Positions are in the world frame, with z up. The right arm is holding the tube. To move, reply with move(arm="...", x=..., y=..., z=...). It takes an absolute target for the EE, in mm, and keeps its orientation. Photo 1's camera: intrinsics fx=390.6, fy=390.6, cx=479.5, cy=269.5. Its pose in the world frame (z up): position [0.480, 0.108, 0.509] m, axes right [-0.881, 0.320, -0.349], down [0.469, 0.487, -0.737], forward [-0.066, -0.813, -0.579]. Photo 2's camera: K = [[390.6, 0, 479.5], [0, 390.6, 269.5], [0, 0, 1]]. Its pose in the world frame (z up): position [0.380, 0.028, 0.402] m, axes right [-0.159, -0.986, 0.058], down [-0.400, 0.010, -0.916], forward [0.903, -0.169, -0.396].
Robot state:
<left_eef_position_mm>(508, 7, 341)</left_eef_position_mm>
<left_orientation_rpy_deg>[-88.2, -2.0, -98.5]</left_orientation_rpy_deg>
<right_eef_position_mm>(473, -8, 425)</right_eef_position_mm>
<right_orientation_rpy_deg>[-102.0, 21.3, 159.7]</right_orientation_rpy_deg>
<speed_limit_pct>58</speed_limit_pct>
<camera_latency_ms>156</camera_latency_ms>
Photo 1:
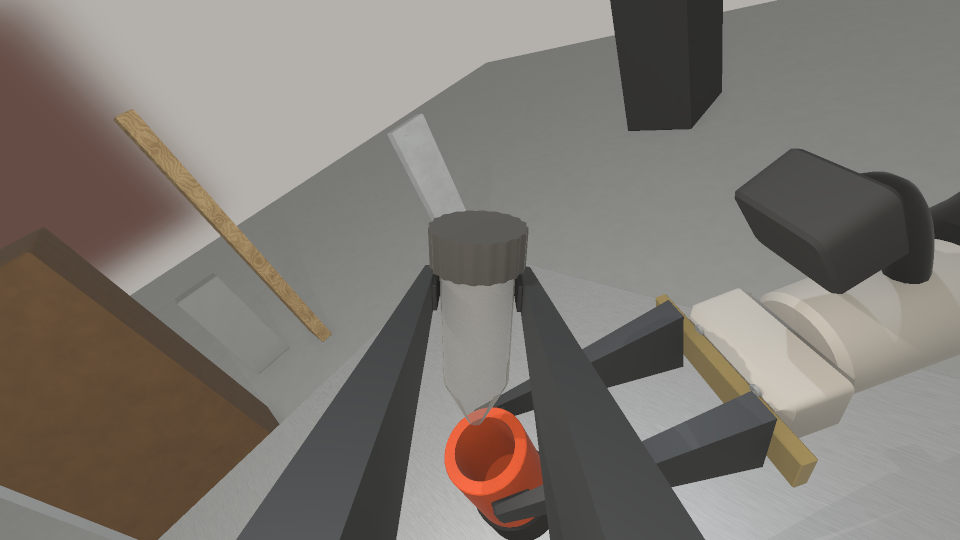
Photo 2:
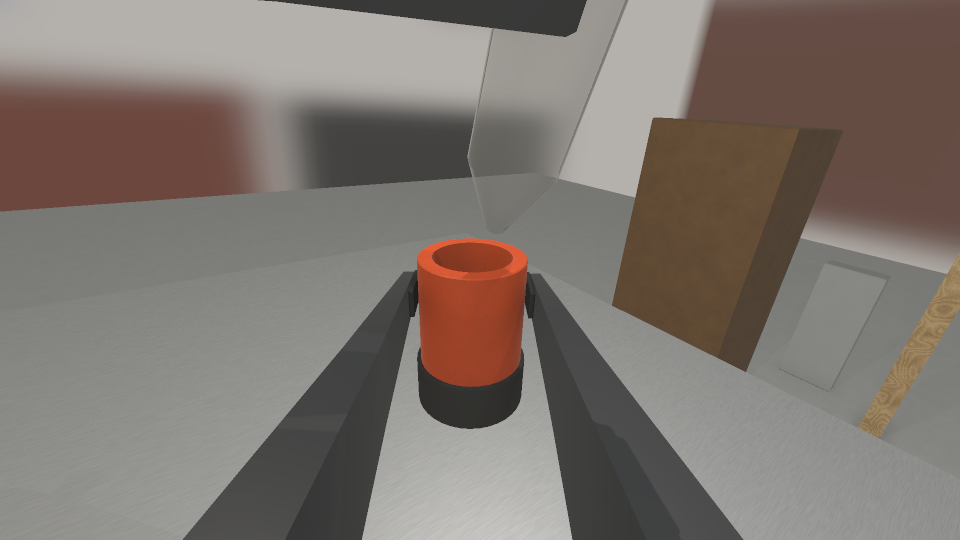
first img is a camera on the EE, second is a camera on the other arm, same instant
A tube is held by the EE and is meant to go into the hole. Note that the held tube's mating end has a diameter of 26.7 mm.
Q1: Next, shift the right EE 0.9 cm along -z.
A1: move(arm="right", x=473, y=-8, z=416)

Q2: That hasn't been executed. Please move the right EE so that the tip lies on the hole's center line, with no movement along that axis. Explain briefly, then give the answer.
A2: Now at (473, -8, 425)
Move by (2, 7, 0)
x: 473 + 2 = 475
y: -8 + 7 = -1
z: 425 + 0 = 425
Answer: move(arm="right", x=475, y=-1, z=425)
